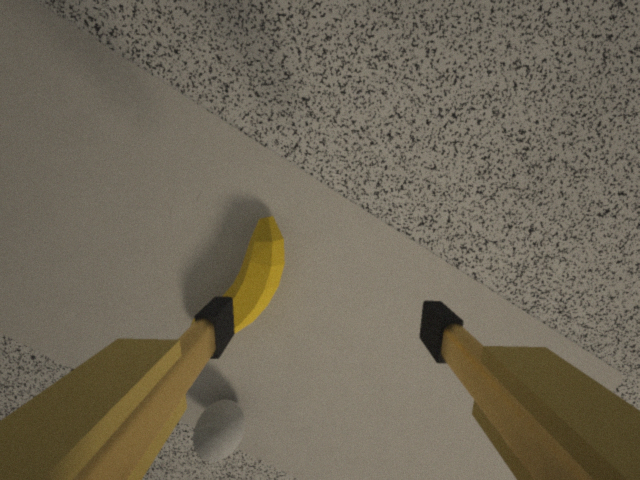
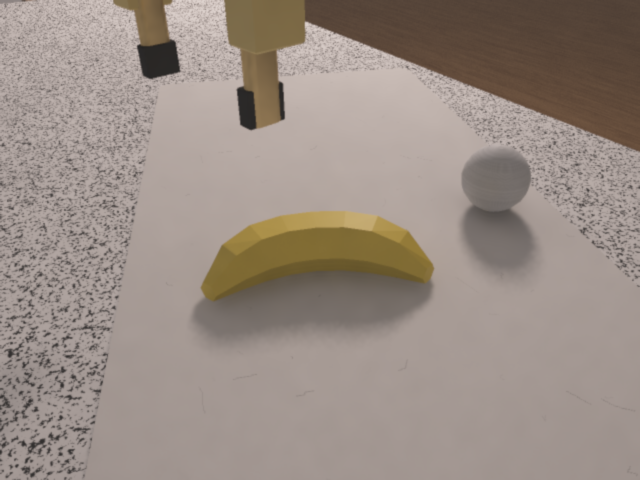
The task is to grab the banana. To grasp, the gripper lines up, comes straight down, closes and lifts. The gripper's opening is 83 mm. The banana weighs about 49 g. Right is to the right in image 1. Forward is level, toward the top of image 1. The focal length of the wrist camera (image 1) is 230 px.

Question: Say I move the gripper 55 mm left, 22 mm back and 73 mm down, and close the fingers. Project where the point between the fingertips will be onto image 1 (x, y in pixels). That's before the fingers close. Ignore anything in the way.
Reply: (254, 294)

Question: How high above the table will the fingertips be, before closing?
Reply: 6 mm

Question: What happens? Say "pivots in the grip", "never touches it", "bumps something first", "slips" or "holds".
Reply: holds

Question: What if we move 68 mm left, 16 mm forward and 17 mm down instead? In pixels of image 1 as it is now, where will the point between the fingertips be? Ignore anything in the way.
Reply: (192, 271)

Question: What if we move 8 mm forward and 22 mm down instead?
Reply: (326, 282)

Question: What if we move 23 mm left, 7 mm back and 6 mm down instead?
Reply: (279, 323)

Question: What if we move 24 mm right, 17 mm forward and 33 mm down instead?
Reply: (368, 261)

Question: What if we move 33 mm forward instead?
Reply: (327, 246)

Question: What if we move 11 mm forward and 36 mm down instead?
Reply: (325, 269)

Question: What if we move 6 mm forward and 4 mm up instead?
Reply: (327, 310)

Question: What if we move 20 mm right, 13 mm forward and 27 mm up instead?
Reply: (391, 324)
